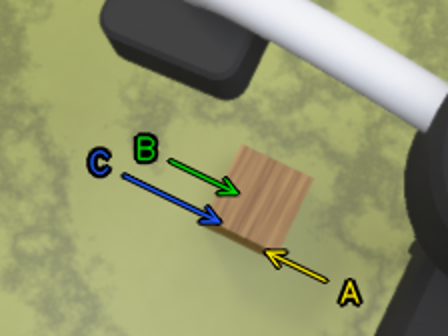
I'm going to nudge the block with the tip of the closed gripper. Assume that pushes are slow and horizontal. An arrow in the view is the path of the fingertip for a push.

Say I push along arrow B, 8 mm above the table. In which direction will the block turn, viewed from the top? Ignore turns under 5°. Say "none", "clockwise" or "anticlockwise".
none
